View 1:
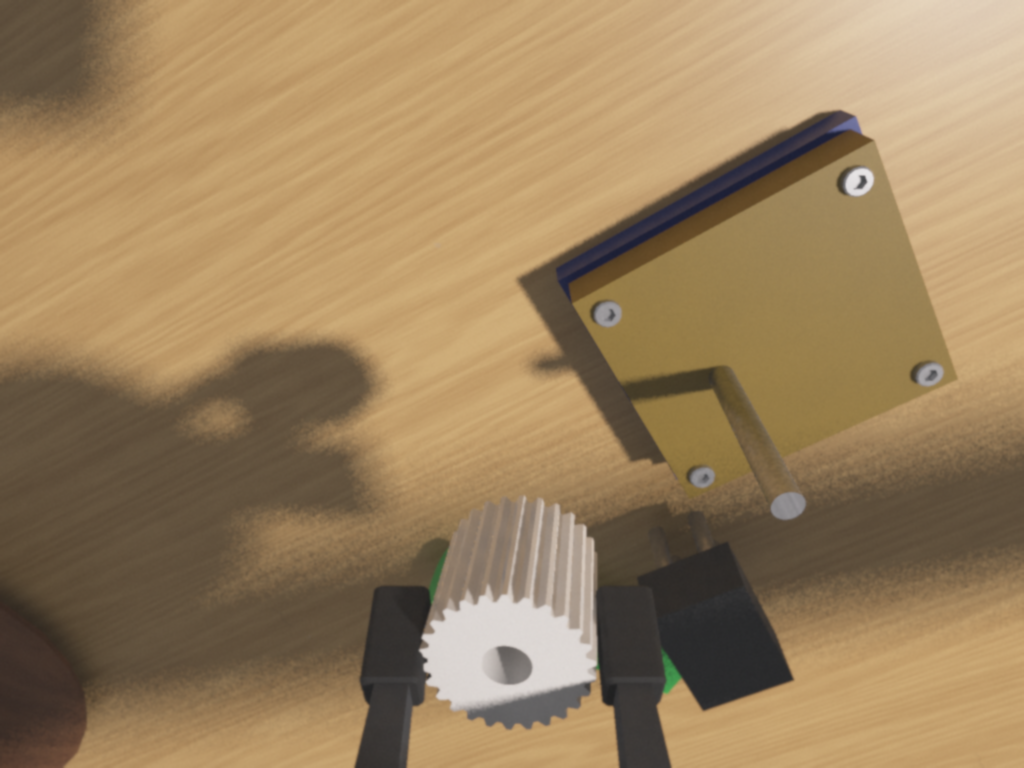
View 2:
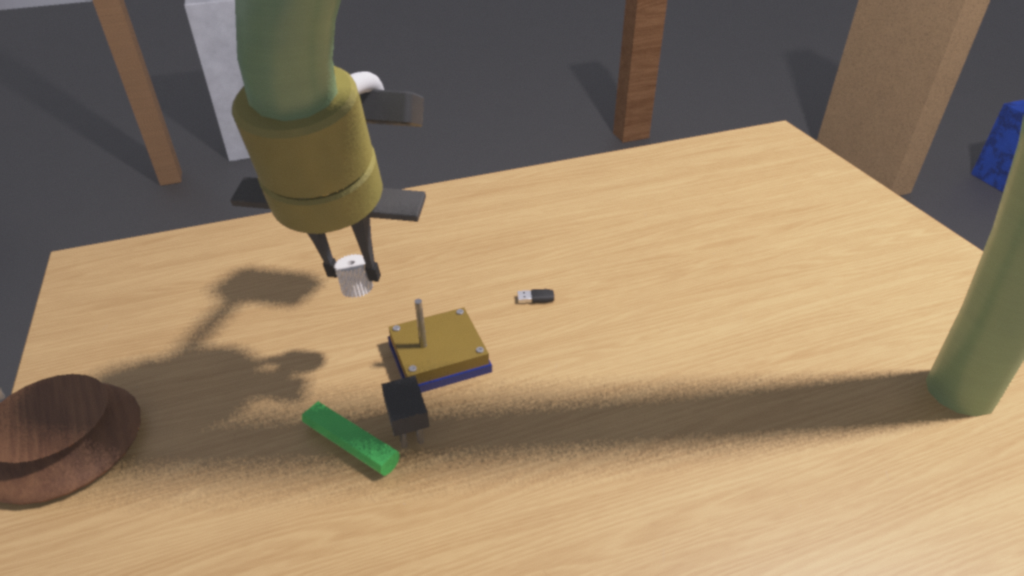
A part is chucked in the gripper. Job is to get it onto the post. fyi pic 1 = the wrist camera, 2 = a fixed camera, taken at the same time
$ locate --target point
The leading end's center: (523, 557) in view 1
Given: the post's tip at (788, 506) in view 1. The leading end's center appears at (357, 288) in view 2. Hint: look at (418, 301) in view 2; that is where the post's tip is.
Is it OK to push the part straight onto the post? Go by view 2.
No. Swing the part's rear end 4 deg right and 6 deg toward the camera, pivoting on its leading end. Shift the part 43 mm right and 14 mm toward the camera. Then guide it straight on.

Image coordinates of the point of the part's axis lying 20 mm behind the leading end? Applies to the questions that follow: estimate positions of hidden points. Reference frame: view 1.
(509, 649)

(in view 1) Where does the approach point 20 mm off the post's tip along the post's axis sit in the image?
(832, 592)

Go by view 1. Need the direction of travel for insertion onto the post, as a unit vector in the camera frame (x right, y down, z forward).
[0.00, -0.48, 0.88]

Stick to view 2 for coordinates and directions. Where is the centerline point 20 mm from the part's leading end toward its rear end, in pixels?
(351, 266)

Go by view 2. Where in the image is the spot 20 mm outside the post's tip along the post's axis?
(415, 280)

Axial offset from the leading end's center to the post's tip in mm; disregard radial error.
9 mm

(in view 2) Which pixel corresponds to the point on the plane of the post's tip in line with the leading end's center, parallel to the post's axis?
(359, 298)

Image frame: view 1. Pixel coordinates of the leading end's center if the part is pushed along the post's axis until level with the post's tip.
(522, 521)

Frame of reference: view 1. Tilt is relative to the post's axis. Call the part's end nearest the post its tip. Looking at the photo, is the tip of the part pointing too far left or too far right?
It's pointing too far right.

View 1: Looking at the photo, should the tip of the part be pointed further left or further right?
It should be pointed further left.

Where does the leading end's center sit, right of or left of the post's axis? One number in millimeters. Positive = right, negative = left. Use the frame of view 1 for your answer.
-44
